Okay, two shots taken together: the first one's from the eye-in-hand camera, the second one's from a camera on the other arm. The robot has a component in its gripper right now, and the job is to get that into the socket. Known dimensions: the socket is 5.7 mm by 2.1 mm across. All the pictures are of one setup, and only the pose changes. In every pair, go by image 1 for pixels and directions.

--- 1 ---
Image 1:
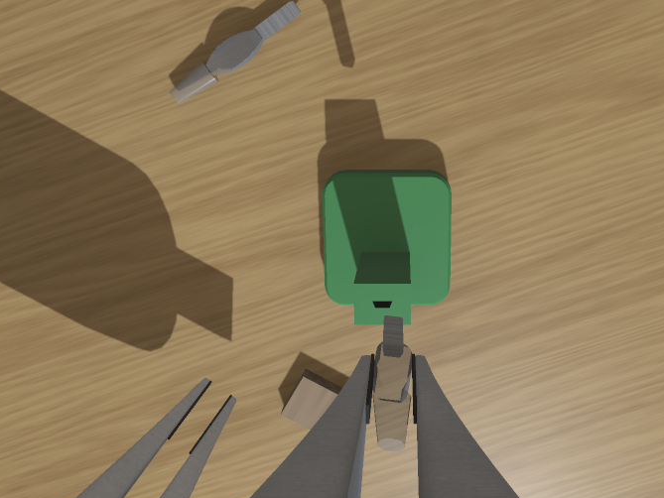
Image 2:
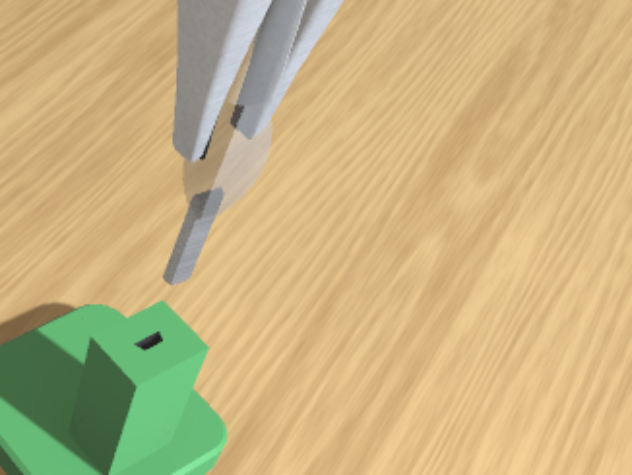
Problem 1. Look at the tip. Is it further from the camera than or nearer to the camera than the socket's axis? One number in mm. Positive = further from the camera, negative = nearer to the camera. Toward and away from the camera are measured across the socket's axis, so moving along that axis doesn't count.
-1.4
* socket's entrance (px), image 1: (382, 304)
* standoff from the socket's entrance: 11.9 mm

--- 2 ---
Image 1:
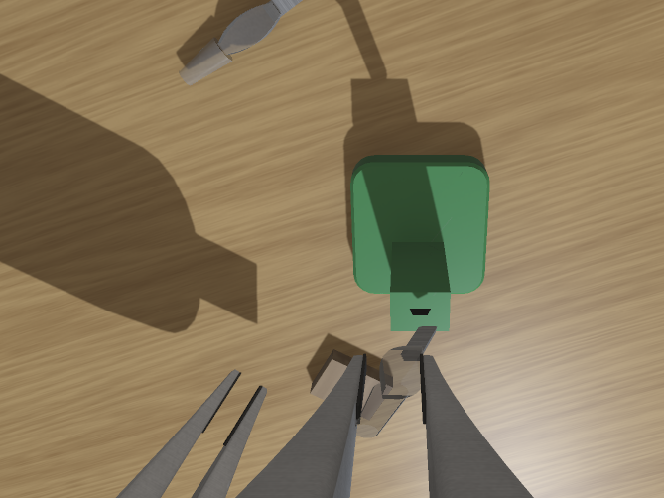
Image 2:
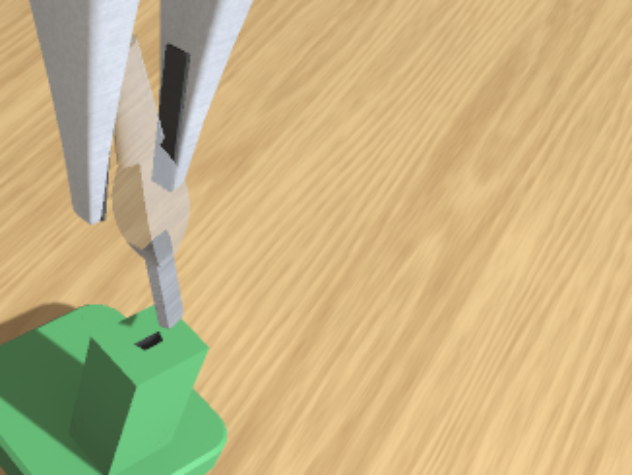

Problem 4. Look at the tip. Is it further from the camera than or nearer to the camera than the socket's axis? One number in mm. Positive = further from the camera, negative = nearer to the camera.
1.7
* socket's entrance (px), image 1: (420, 312)
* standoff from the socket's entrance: 5.3 mm

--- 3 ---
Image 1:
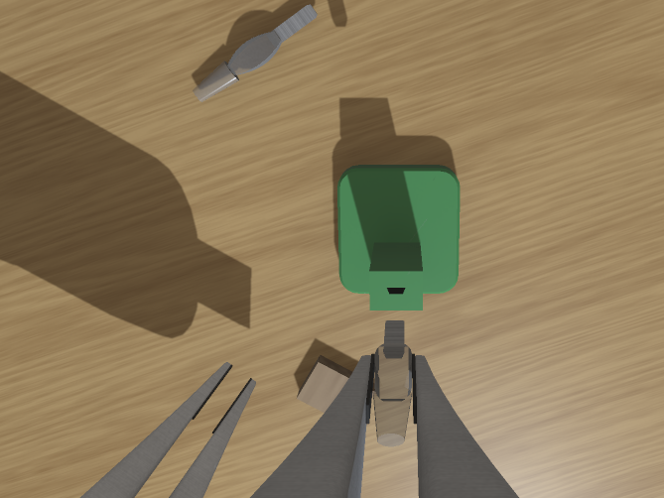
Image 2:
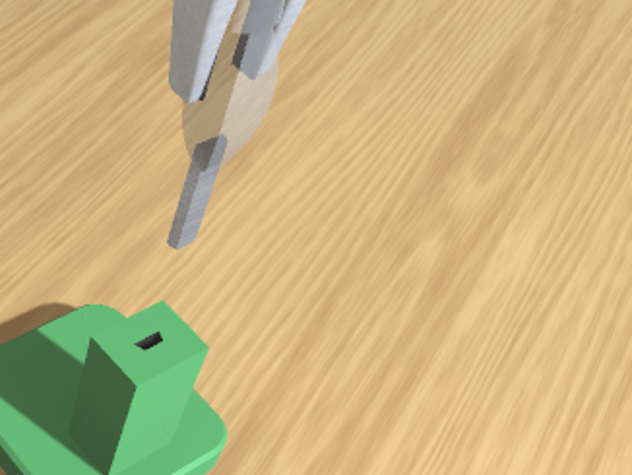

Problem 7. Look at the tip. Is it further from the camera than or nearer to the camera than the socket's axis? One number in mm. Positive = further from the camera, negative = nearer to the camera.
0.0
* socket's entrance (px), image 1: (396, 290)
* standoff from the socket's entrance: 22.2 mm

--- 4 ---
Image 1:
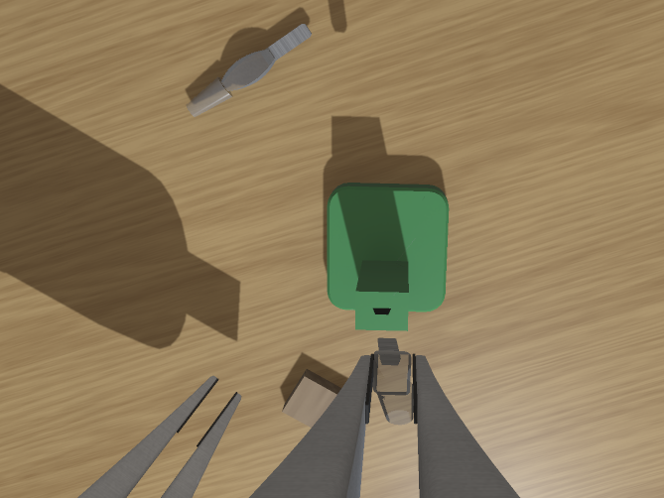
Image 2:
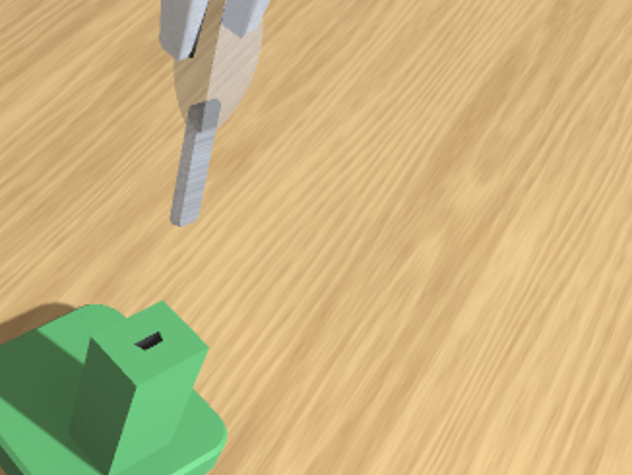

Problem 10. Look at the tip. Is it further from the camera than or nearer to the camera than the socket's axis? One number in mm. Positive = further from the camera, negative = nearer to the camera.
-2.3
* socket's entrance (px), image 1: (381, 311)
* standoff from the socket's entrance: 23.7 mm

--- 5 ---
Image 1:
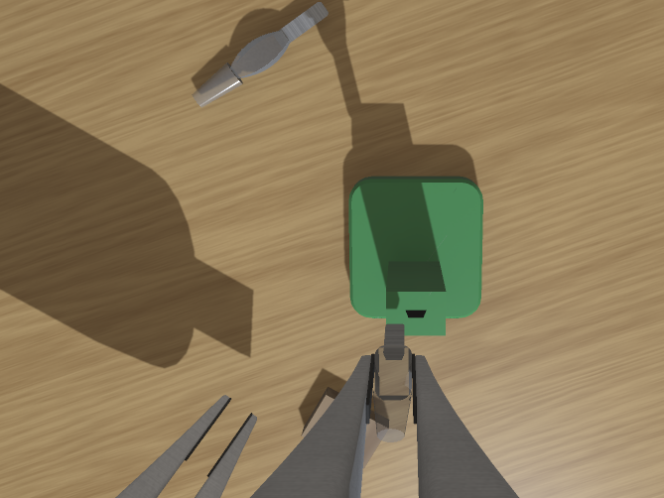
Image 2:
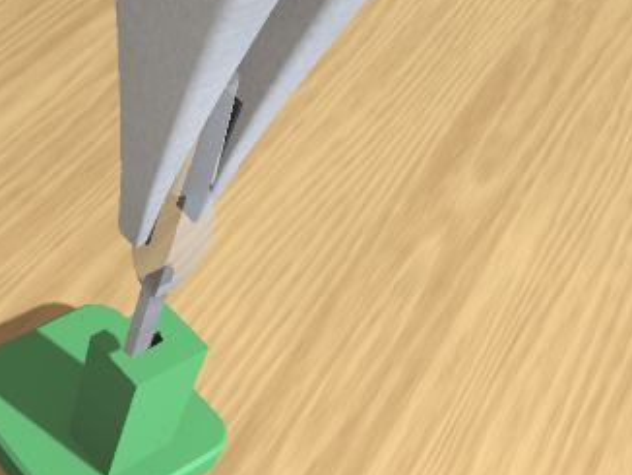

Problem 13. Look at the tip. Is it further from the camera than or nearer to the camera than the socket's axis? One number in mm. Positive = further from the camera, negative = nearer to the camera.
2.1
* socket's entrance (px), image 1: (415, 313)
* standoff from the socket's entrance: 3.2 mm
